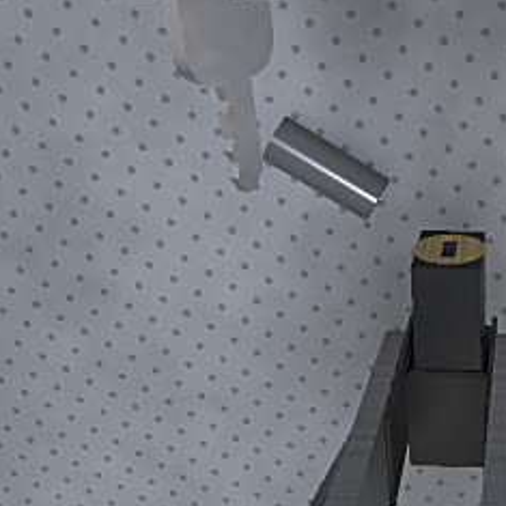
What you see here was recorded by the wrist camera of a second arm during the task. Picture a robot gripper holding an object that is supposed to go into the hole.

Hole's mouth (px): (449, 248)
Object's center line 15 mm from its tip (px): (233, 103)
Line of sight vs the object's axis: 69 degrees
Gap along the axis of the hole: 9.7 mm
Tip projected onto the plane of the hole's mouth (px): (254, 241)
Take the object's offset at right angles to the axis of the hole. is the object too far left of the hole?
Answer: yes
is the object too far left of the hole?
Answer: yes
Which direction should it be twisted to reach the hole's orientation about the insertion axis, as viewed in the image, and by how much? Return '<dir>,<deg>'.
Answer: counterclockwise,27
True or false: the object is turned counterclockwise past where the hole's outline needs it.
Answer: False
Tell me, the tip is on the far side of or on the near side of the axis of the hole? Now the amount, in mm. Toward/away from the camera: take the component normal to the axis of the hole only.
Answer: 8.0 mm to the far side
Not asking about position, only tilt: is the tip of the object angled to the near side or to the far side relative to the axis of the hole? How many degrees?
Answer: 2 degrees to the far side
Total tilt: 2 degrees
